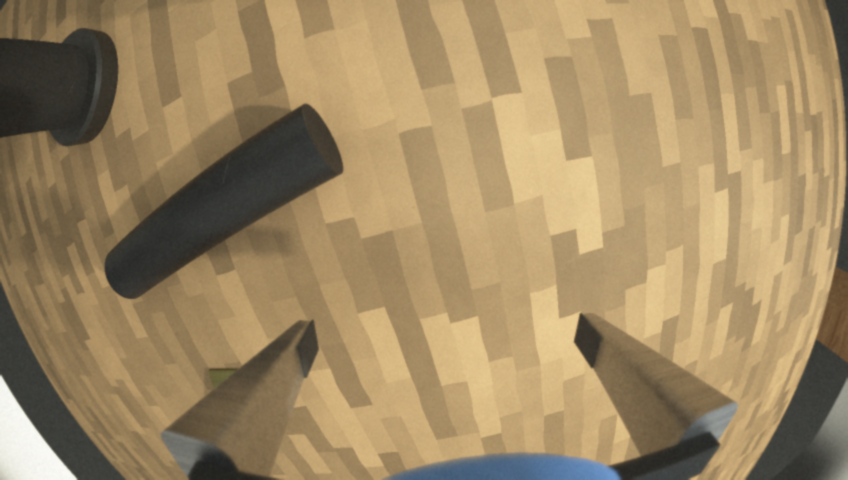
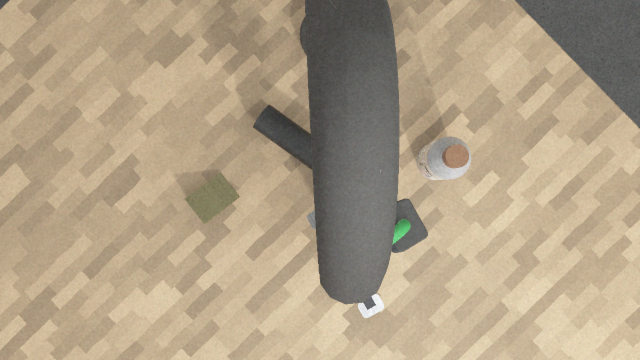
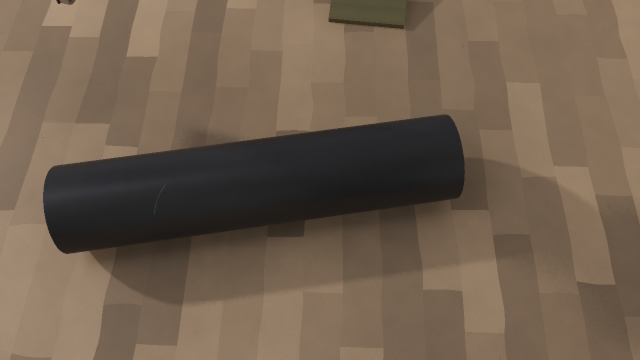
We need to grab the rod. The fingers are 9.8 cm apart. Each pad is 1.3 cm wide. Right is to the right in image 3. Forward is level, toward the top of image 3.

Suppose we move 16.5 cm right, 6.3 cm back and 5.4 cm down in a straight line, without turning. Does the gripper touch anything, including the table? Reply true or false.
true
